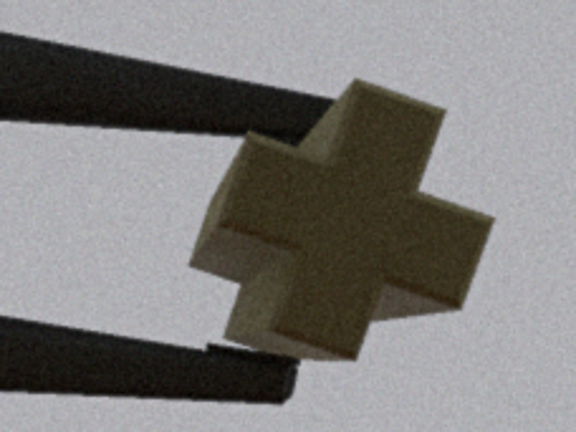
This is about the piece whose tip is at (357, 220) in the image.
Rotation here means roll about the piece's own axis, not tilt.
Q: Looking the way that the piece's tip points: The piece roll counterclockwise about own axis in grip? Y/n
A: yes
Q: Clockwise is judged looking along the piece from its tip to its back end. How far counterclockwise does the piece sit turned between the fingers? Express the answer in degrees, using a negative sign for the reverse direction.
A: -9
